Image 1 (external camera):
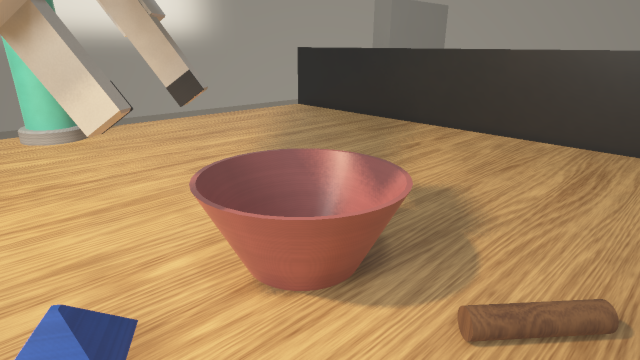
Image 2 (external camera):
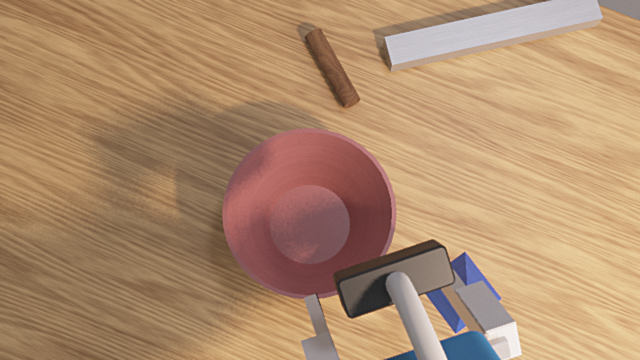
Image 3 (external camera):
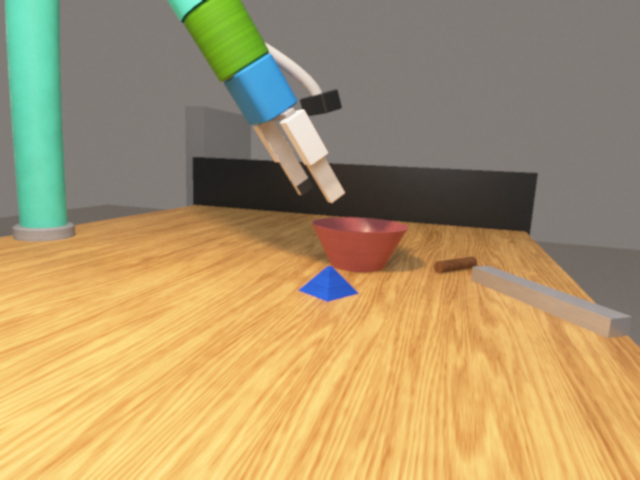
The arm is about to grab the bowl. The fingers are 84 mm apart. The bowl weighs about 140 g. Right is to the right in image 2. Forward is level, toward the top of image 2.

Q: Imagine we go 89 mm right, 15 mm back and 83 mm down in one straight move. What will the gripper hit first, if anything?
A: Nothing
